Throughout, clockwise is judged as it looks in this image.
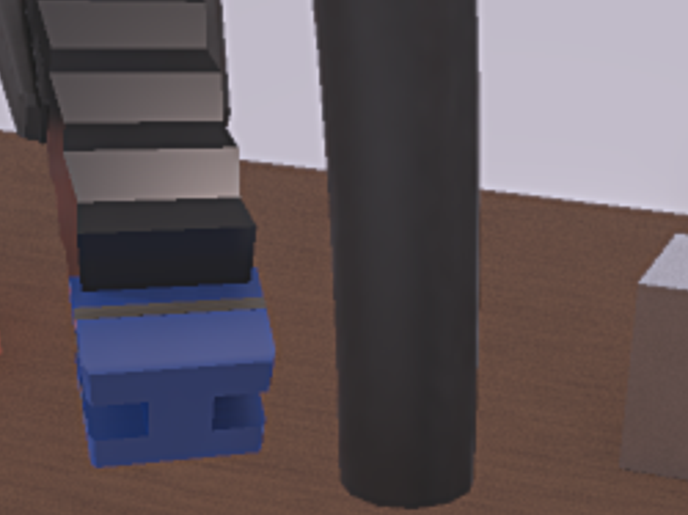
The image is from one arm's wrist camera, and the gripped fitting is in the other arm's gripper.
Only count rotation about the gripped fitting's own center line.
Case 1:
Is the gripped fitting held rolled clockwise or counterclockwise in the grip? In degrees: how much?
6.9° counterclockwise
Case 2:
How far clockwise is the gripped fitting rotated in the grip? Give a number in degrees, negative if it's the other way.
-6.9
